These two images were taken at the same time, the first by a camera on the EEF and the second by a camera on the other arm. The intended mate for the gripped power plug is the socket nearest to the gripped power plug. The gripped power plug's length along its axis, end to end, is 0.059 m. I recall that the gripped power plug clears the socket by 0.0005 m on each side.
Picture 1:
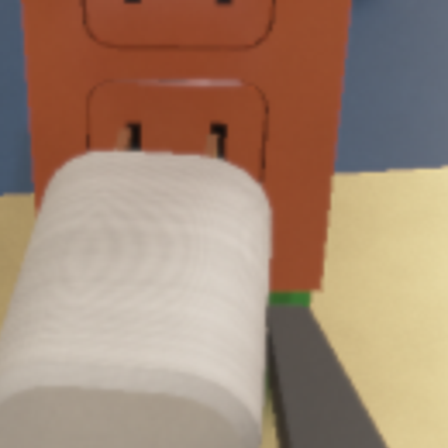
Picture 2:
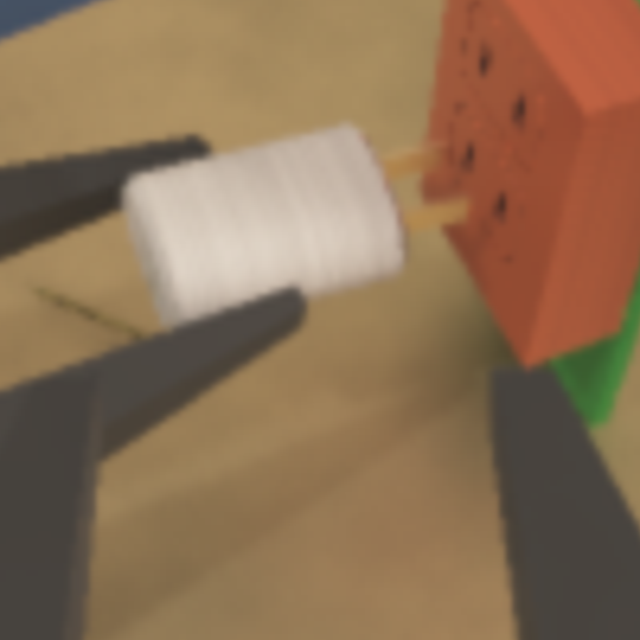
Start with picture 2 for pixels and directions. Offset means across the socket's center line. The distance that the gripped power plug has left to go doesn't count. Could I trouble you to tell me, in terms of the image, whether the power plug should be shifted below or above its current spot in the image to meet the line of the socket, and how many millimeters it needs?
Below, 2 mm
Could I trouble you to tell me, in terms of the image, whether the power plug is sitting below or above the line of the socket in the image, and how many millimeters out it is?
Above, 2 mm
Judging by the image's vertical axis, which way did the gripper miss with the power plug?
Up
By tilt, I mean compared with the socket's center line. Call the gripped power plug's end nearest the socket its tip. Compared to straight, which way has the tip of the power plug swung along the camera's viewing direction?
Toward the camera
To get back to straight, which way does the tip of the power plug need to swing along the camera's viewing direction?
Away from the camera
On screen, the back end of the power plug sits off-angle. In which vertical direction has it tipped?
Up
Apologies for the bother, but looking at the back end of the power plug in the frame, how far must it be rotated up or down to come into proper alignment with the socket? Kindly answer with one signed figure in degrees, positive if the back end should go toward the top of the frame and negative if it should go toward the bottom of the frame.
-4°
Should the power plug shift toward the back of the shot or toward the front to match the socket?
Toward the back
